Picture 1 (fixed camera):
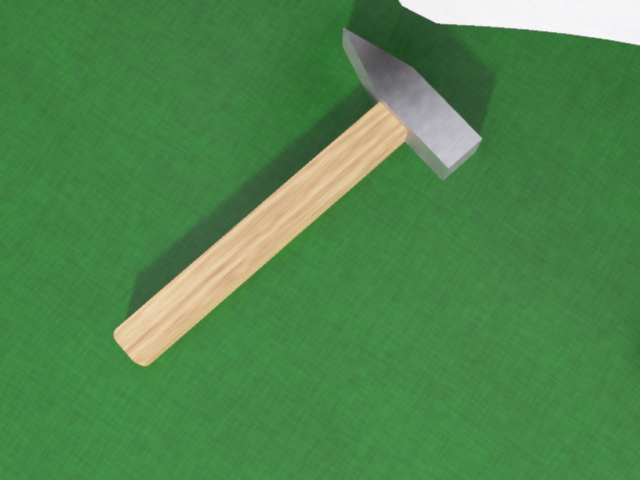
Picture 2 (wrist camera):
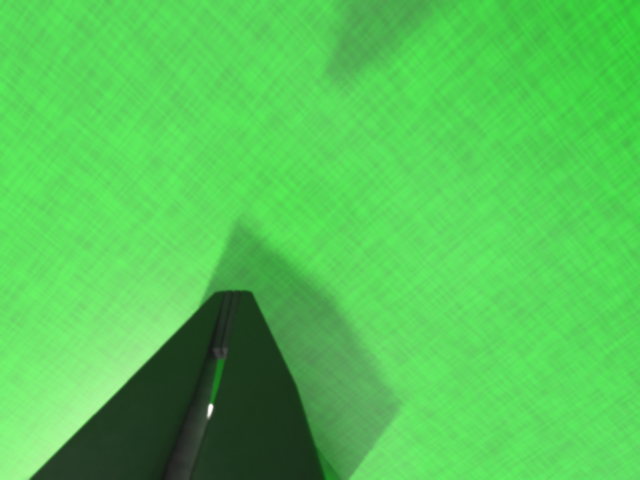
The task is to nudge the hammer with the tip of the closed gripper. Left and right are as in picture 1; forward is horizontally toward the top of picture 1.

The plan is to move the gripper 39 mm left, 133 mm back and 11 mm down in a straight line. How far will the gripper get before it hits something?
All the way
